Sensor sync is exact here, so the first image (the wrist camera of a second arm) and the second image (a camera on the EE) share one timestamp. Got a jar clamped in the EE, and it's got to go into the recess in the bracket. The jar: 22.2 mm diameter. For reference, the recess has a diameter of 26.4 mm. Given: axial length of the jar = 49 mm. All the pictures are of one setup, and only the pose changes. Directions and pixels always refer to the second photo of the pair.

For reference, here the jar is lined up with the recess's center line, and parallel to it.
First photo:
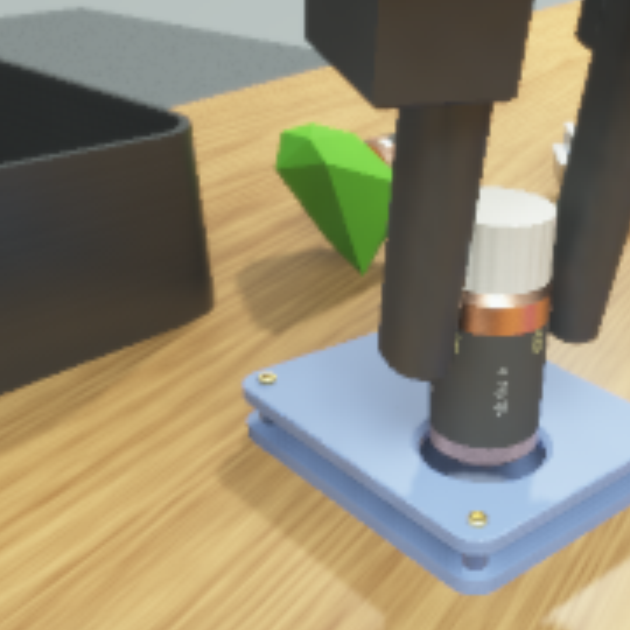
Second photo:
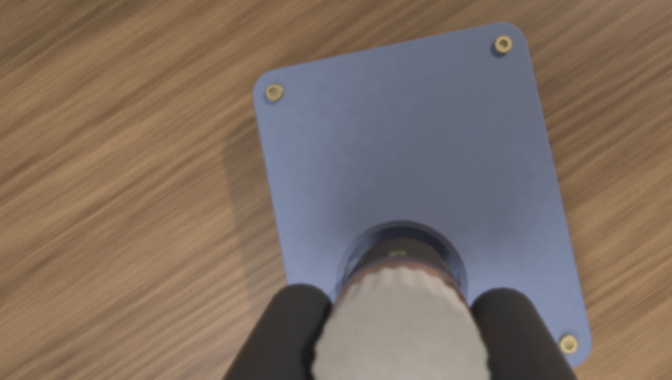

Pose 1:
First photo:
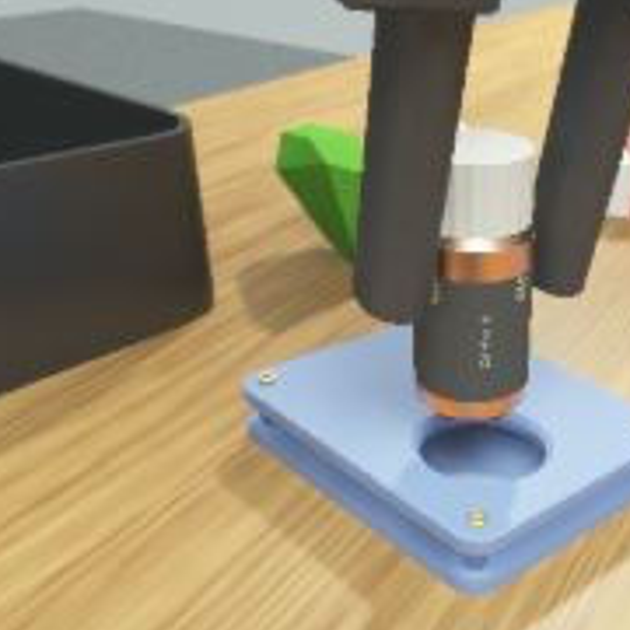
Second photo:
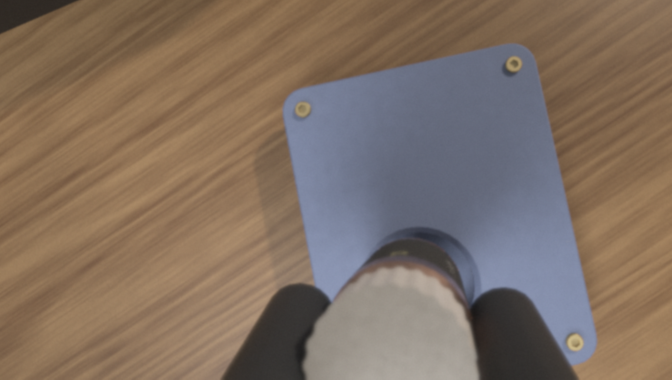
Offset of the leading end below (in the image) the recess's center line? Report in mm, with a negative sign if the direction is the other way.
-2.2
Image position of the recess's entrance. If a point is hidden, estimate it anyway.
(419, 288)
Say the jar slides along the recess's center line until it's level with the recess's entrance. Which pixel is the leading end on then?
(411, 278)

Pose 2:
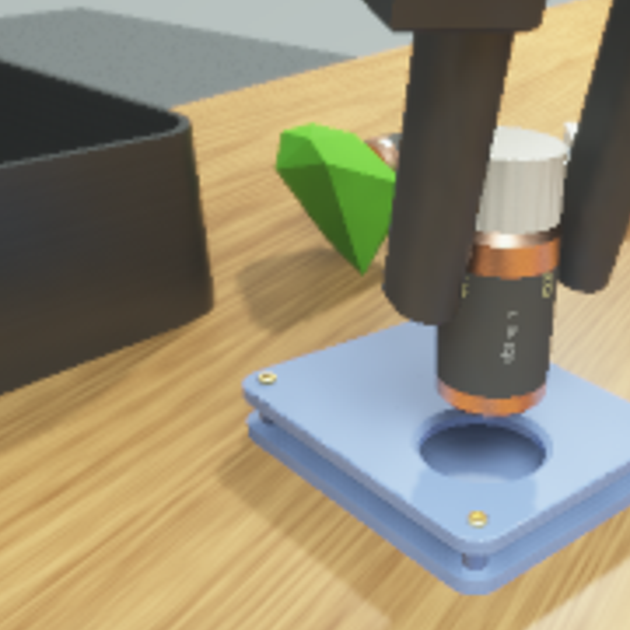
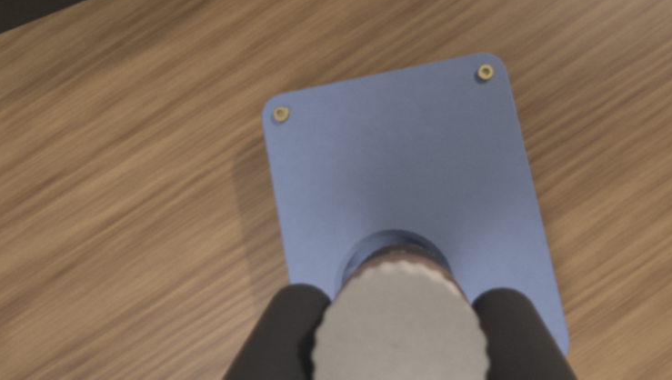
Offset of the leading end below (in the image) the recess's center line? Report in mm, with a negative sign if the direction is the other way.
-0.8
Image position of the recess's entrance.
(394, 290)
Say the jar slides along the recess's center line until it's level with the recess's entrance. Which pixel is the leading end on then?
(401, 287)

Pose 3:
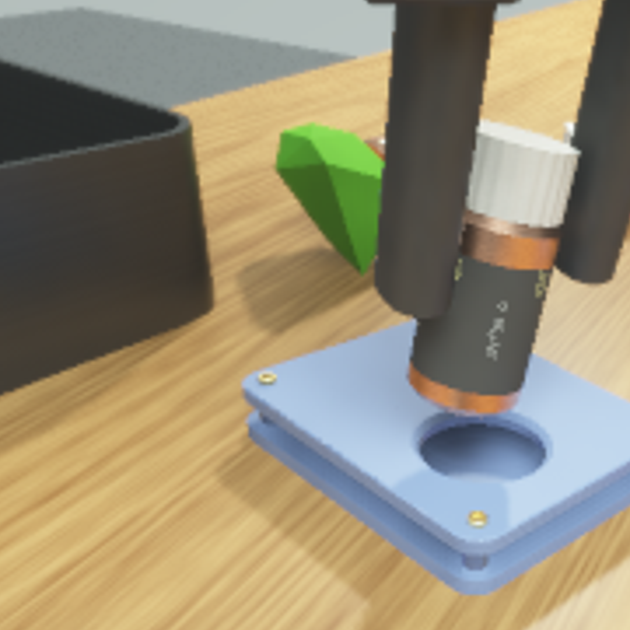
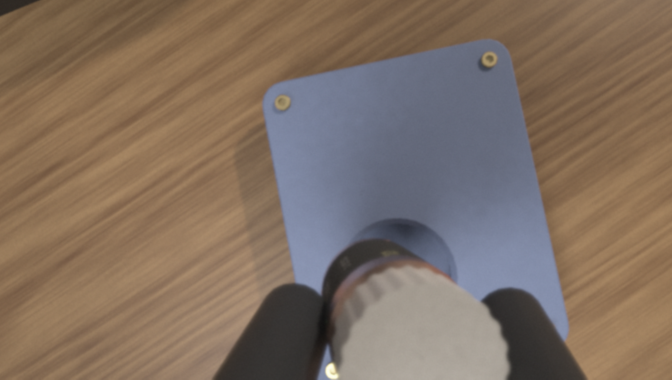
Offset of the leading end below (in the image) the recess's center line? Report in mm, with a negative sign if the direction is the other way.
-0.2
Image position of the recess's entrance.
(397, 278)
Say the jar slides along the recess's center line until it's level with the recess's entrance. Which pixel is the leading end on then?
(374, 277)
